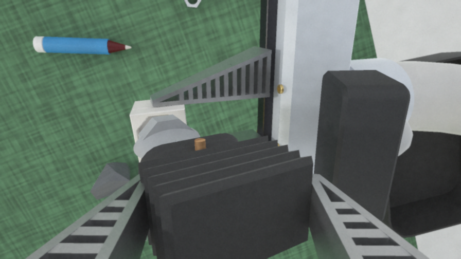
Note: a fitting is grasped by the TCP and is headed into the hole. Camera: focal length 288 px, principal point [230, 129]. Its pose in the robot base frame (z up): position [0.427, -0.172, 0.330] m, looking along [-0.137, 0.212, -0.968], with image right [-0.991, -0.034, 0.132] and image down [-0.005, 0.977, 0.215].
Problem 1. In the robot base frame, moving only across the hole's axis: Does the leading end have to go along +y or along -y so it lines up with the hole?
+y
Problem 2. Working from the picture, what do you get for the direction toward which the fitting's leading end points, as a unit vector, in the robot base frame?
[0.36, -0.06, -0.93]
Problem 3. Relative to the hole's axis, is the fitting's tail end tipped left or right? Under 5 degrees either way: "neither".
Right
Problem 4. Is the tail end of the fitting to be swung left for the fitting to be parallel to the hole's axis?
Yes
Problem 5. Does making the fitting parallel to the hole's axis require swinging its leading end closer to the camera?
Yes
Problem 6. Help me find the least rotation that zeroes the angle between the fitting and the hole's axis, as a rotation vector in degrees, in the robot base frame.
[-5, 17, -3]
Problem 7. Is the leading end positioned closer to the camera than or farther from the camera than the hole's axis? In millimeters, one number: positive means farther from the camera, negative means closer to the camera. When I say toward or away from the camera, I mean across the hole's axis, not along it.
-5.5
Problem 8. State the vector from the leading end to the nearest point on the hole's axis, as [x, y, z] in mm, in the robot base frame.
[1.6, 5.3, -0.8]
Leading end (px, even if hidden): [164, 138]
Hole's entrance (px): [161, 136]
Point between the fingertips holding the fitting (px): [230, 189]
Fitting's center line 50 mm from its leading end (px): [214, 189]
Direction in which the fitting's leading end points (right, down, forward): [-0.48, -0.26, 0.84]
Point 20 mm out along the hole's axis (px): [160, 155]
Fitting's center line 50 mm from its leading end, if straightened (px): [160, 212]
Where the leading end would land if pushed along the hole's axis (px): [164, 126]
